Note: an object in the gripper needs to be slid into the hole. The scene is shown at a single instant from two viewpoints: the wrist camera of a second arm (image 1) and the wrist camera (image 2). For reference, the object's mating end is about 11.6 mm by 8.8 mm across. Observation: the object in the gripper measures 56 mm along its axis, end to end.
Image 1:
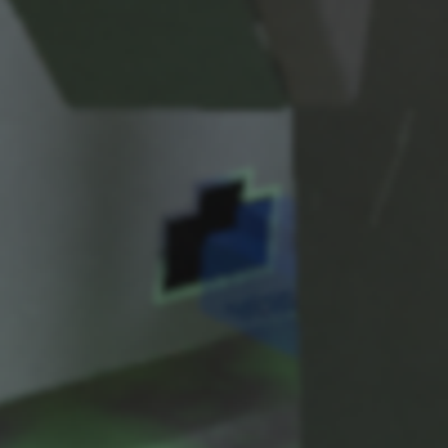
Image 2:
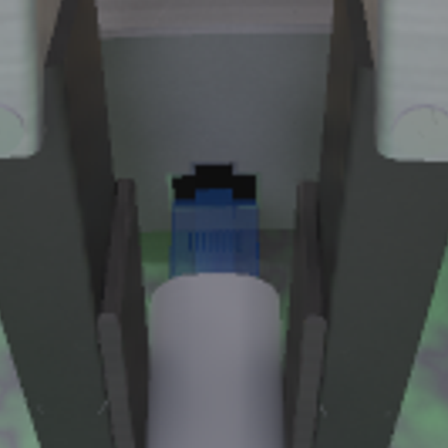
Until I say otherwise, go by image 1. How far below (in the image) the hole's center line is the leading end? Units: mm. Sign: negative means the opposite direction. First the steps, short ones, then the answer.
Leading end at (253, 260), hole at (217, 243)
Gap along the axis ≈ 4.4 mm
Pushed straight in, it lands at (217, 243)
Its miss has a component of 0.0 px toward the top of the picture
Scale that way ≈ 11.87 px/mm
Offset = 0.0 / 11.87 = 0.0 mm
Answer: 0.0
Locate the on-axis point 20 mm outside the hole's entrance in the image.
(383, 321)
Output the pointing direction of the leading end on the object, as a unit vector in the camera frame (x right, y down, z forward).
[-0.81, -0.31, 0.51]
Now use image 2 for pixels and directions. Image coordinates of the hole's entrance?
(214, 190)
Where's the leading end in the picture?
(214, 214)
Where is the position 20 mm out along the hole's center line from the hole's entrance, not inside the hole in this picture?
(215, 303)
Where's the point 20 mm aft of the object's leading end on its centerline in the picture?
(215, 331)
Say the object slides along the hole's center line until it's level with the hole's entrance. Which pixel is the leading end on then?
(214, 190)
